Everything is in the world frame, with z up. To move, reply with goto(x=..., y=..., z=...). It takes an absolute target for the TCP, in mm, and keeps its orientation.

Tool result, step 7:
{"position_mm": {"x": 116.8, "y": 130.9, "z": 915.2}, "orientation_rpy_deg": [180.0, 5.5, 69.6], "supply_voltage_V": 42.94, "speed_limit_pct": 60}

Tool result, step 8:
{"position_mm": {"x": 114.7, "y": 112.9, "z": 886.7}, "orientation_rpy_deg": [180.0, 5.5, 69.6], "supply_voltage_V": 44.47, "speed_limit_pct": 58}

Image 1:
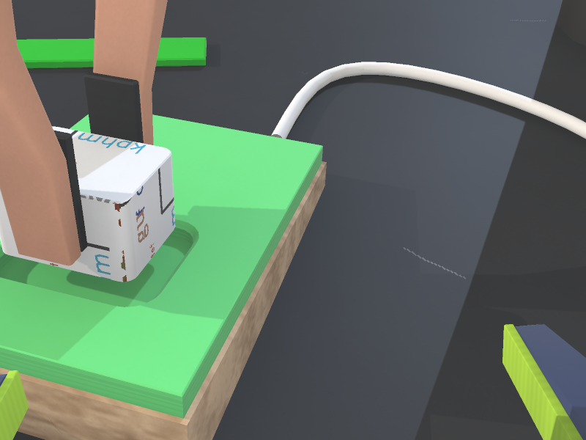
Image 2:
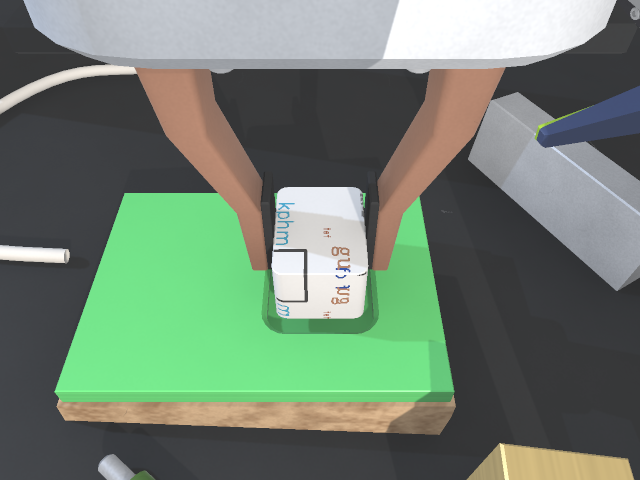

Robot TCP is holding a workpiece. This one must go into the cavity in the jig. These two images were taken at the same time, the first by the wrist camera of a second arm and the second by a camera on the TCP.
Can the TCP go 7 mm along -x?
goto(x=107.7, y=112.9, z=886.7)
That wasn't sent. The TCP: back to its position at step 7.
goto(x=116.8, y=130.9, z=915.2)
